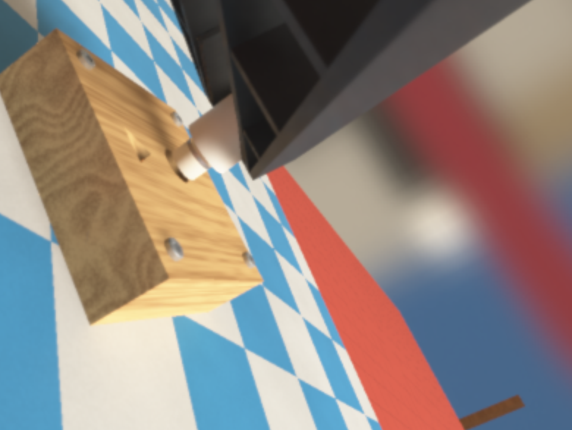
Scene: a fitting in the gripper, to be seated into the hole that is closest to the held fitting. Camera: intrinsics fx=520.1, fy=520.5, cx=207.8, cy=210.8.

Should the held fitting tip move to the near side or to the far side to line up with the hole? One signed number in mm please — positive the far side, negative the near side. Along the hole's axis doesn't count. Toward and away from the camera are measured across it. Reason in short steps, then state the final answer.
Leading end at (182, 165), hole at (176, 165)
Gap along the axis ≈ 1.4 mm
Pushed straight in, it lands at (177, 169)
Its miss has a component of 1.4 px to the near side
Scale that way ≈ 1.24 px/mm
Offset = 1.4 / 1.24 = 1.1 mm
Answer: +1.1
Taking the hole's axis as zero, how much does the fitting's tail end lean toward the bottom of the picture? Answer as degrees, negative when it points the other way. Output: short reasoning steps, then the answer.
Leading end at (182, 165)
10 mm back along its center line: (218, 140)
If it were straight, that would be at (218, 141)
The difference has a component of 1.5 px toward the top of the picture
At about 4.56 px/mm, that's 1.5 / 4.56 = 0.3 mm
Its tail end leans asin(0.3 / 10) = 2° that way, so its leading end points toward the bottom of the picture
Answer: -2
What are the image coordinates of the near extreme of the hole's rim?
(172, 168)
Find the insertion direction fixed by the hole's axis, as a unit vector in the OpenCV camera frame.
[-0.82, 0.51, 0.28]
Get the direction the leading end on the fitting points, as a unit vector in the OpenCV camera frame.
[-0.80, 0.54, 0.26]
